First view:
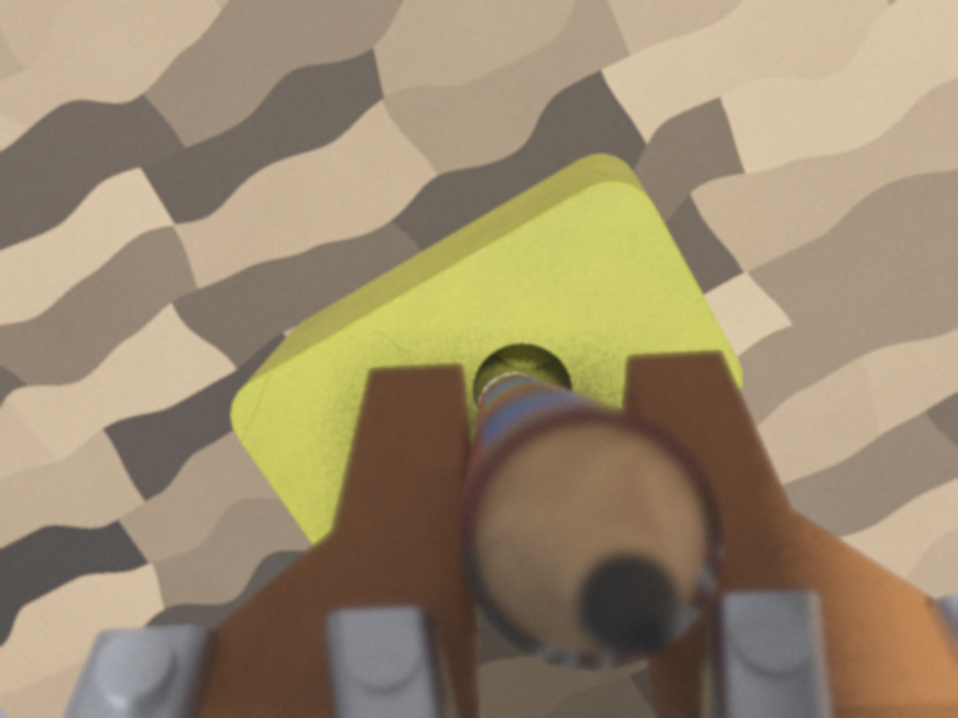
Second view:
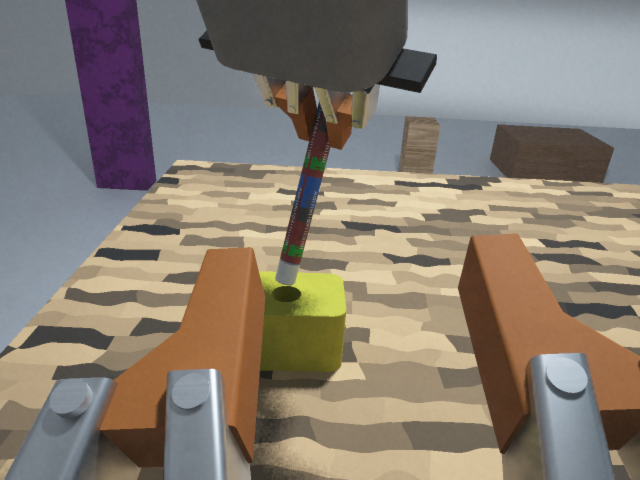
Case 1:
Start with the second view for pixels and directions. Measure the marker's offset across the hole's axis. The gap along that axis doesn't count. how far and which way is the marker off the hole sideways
1.2 mm left

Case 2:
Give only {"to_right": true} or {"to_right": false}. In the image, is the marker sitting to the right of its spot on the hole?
{"to_right": false}

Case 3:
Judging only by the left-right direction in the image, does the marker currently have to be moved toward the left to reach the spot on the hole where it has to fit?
No

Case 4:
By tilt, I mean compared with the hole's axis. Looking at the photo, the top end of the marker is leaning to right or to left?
right

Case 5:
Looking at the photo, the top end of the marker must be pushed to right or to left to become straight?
left

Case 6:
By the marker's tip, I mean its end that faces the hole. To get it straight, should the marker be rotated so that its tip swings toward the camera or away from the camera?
Away from the camera

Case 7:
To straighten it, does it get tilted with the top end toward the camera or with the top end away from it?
Top toward
